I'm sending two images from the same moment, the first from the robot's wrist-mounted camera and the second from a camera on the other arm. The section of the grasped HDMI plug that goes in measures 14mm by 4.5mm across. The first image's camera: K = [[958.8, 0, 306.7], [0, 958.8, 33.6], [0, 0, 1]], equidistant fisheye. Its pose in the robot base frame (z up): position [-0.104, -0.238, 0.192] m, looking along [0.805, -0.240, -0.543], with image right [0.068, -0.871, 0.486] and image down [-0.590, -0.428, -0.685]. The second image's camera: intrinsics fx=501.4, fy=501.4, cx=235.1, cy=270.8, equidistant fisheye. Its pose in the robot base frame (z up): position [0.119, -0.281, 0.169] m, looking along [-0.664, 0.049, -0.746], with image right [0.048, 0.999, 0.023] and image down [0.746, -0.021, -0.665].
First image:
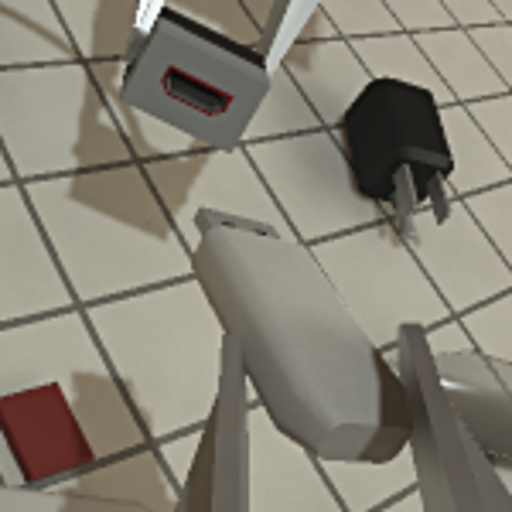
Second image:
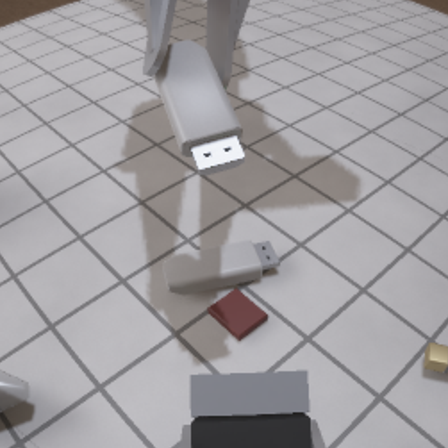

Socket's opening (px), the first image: (195, 93)
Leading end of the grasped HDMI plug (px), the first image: (230, 226)
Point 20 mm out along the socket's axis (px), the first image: (196, 126)
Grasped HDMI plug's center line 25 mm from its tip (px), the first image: (287, 321)
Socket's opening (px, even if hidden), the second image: (247, 377)
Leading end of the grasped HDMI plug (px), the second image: (222, 167)
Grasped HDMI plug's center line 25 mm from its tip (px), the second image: (196, 103)
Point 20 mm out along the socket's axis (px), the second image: (244, 301)
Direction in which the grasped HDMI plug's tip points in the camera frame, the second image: [0.34, 0.90, -0.28]
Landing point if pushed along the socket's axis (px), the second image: (228, 377)
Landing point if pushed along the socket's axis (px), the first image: (215, 99)
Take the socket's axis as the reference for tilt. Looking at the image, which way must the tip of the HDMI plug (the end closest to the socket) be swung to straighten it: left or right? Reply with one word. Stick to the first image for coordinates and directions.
right
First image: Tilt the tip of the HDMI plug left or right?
Right
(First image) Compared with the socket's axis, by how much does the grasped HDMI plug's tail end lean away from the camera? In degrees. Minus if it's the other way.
9
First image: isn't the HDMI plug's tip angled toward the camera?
yes
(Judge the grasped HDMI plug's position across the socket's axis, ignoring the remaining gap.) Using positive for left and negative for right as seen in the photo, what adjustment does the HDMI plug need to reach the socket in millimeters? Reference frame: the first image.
+4 mm
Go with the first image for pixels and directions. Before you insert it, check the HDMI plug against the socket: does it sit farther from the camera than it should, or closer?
Farther
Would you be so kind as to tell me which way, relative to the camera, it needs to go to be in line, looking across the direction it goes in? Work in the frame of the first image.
Toward the camera
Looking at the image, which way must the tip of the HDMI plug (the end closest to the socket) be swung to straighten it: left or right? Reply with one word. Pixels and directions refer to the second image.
left
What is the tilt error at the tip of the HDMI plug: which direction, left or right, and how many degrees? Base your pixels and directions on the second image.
Right, 18°
